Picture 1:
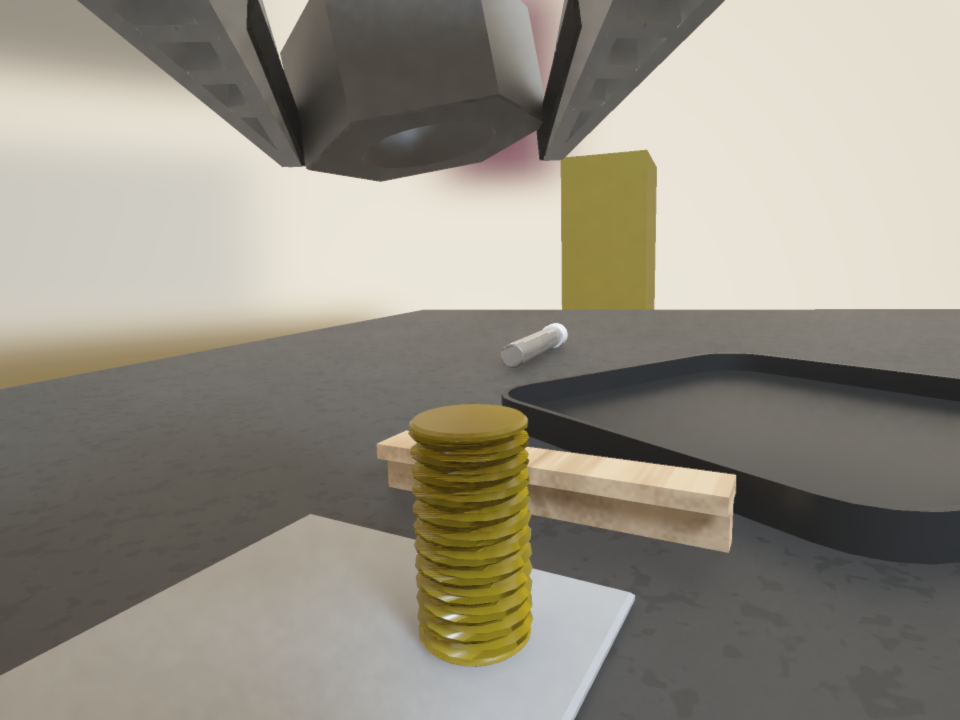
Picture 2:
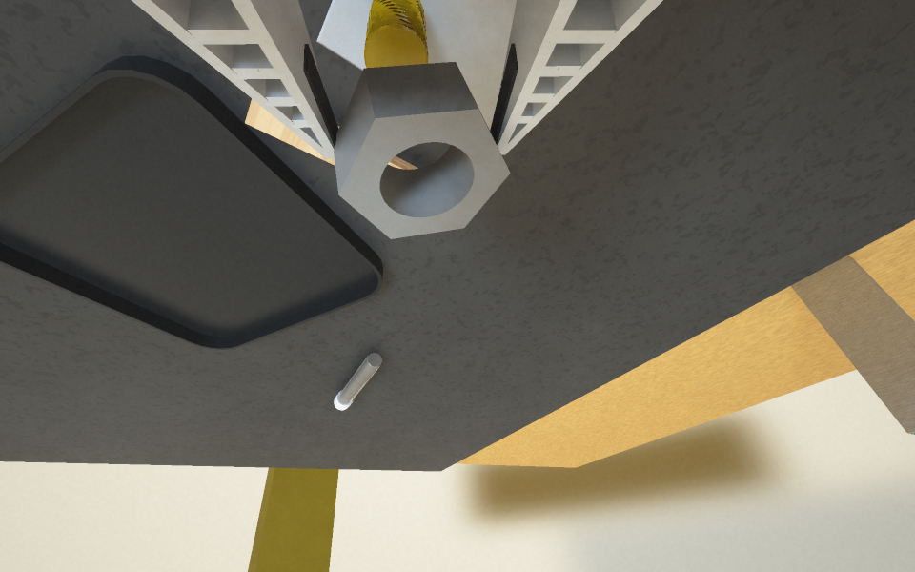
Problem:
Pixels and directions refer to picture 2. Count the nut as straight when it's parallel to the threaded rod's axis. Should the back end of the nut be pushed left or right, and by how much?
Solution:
Left, 10°
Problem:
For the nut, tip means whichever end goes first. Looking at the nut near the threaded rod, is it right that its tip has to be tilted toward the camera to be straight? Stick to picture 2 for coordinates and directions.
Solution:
No
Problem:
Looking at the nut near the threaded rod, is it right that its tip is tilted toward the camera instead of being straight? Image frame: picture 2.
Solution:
Yes
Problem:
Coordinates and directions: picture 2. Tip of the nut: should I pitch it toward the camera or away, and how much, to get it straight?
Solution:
Away, 4°
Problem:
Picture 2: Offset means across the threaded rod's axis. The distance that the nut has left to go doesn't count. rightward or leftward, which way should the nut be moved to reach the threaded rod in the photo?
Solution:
leftward
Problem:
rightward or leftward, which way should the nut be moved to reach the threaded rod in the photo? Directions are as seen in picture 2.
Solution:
leftward
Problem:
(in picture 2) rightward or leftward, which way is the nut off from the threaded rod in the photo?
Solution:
rightward
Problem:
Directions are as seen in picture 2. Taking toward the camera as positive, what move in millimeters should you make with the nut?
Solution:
-1.0 mm
